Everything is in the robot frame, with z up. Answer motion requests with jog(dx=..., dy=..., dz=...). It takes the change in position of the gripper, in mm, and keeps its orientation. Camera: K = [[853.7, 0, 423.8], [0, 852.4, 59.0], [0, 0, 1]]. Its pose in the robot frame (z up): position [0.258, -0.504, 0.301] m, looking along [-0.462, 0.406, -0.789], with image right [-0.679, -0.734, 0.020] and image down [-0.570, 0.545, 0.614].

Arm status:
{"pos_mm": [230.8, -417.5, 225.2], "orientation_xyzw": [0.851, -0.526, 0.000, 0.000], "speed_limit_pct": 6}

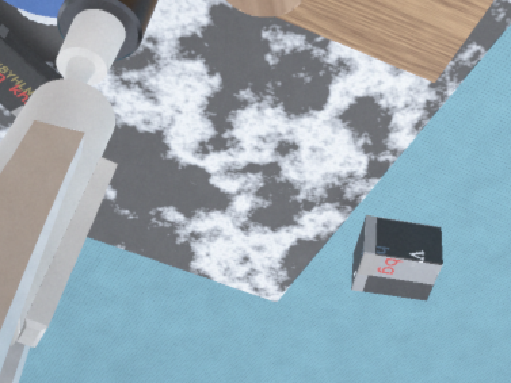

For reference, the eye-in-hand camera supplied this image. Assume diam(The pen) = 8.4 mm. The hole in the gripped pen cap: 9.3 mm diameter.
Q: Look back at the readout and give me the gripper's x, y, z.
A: [230.8, -417.5, 225.2]

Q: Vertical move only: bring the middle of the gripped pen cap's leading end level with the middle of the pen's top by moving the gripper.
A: jog(dx=0.0, dy=0.0, dz=-4.2)
